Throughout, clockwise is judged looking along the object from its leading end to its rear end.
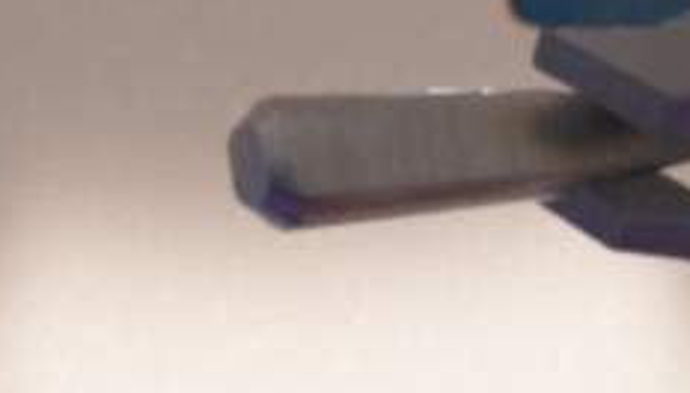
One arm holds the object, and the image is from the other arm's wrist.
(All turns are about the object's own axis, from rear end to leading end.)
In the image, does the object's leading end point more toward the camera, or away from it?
toward

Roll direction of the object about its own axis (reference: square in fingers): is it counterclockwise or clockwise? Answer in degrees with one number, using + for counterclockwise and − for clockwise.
30.7
